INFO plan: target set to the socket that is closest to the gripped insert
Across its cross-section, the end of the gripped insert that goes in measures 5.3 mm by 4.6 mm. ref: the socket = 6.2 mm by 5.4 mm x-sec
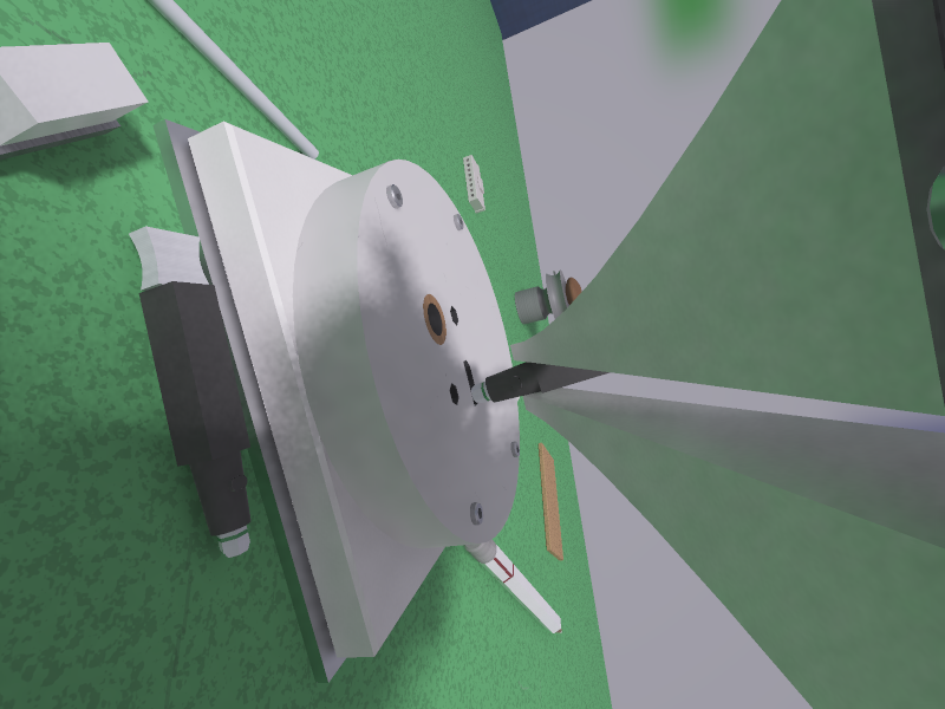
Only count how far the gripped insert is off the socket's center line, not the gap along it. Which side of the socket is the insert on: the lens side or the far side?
the lens side
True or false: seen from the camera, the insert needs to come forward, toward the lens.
False
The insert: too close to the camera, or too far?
Too close
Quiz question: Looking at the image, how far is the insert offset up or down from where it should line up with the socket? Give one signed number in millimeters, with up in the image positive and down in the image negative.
-1 mm
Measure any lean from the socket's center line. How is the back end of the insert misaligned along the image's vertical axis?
Tilted up
